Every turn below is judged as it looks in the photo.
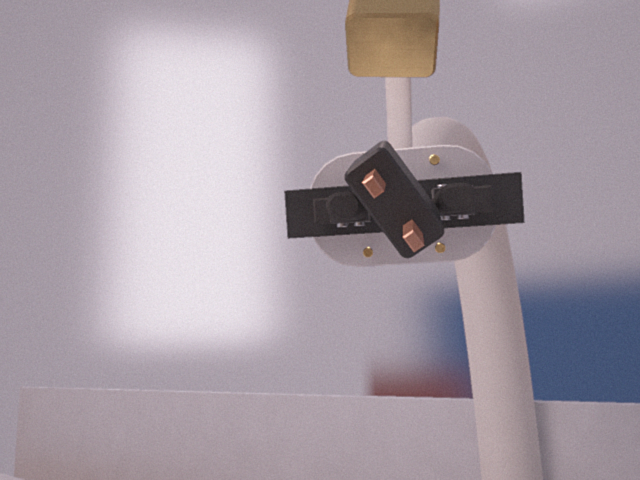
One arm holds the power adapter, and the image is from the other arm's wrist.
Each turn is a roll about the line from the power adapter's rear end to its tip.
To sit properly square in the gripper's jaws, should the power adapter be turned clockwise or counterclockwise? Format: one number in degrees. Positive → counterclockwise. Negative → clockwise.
-32
